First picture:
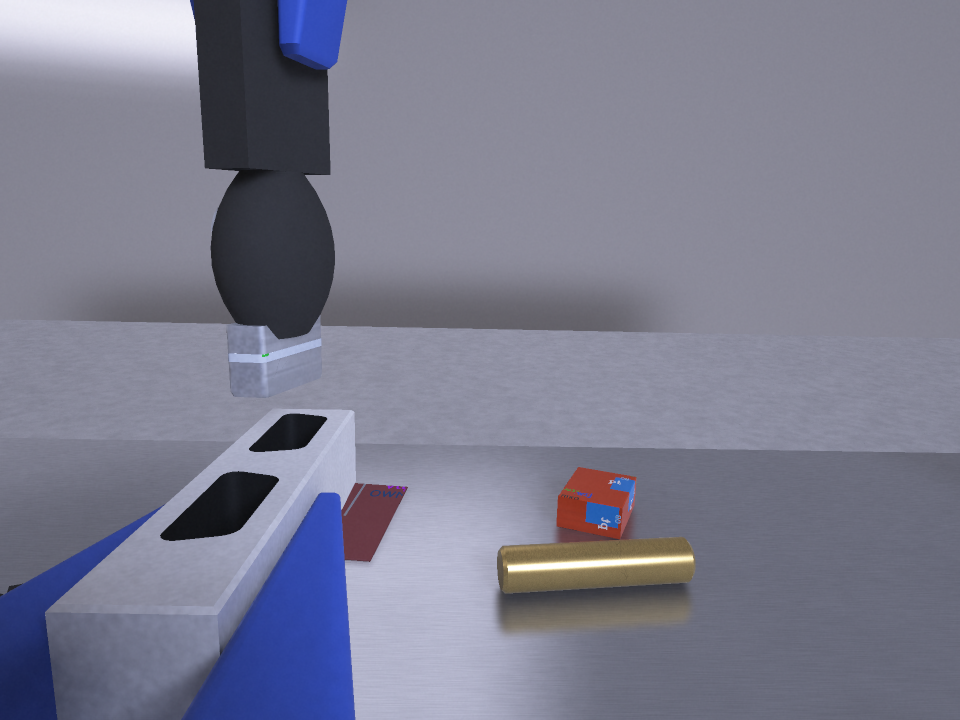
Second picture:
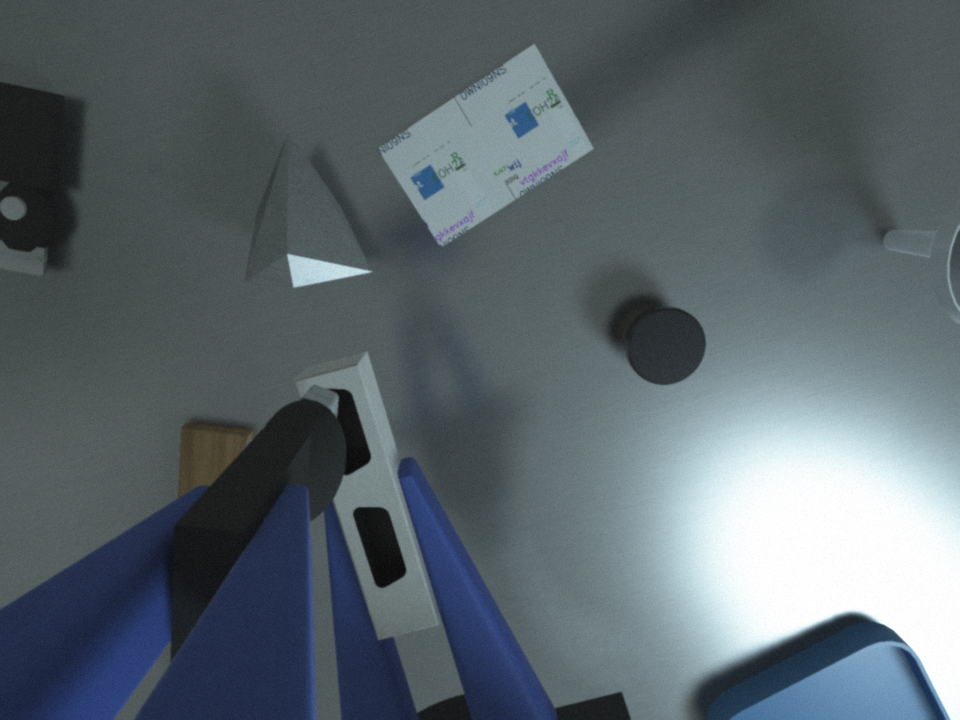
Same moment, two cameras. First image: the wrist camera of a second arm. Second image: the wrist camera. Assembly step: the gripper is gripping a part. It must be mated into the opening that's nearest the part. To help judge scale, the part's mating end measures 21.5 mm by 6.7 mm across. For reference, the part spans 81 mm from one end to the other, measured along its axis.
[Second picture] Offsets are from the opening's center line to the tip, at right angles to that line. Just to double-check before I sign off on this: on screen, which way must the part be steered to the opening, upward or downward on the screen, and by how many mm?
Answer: Downward, 3.4 mm
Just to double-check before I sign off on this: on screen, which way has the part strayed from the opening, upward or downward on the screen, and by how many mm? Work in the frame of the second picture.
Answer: Upward, 3.4 mm
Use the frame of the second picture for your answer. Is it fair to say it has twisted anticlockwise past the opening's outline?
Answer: No
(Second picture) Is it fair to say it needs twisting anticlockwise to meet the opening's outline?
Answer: Yes
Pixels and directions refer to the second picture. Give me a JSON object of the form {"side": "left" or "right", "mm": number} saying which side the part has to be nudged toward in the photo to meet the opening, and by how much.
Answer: {"side": "right", "mm": 3.8}
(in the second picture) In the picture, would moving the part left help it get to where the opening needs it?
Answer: No
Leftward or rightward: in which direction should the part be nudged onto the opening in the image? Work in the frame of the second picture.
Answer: Rightward
